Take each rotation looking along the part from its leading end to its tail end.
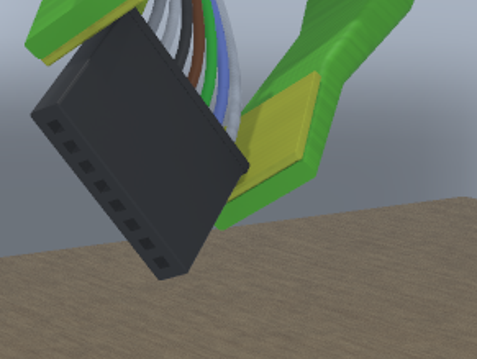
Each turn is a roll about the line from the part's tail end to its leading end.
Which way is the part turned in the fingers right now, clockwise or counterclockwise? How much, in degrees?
Clockwise, 7°
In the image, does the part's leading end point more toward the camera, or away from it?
Toward
